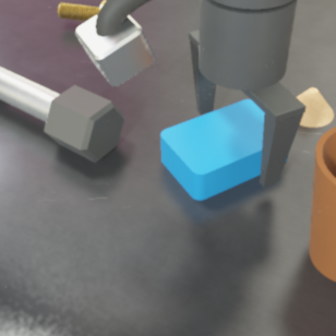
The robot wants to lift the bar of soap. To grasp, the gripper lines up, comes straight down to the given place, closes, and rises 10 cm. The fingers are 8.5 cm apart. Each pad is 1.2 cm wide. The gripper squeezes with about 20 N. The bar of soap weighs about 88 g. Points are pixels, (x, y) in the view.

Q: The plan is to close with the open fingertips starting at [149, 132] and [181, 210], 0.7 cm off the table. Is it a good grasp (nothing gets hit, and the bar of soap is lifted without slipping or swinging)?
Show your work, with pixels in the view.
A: Way in: clear.
The fingers overlap it by 1.7 cm from their tips.
They meet a corner or a slope.
That's too steep for friction to hold.
Answer: No
